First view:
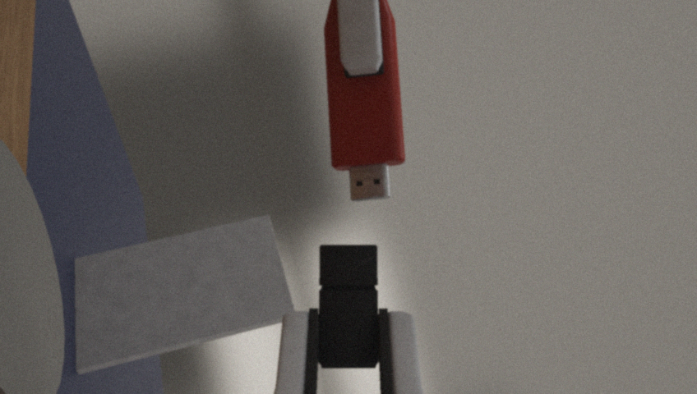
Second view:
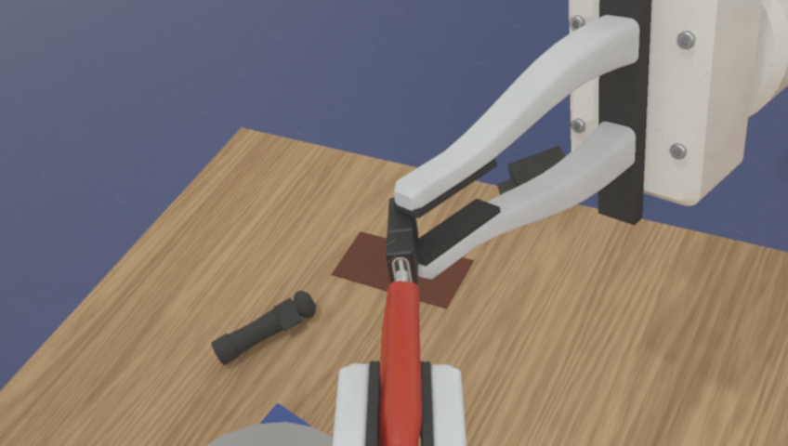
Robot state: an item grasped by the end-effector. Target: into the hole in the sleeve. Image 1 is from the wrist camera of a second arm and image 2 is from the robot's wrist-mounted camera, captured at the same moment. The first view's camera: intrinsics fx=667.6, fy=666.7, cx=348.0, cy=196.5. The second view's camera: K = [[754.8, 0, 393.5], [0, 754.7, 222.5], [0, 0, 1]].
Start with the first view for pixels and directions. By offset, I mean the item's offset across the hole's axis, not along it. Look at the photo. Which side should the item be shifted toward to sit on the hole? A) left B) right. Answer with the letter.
A

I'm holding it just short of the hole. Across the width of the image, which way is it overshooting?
To the right.

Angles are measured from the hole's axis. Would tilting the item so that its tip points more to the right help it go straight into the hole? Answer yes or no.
no

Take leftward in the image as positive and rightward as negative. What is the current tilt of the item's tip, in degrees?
-3°

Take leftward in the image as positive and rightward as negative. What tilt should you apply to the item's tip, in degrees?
3°
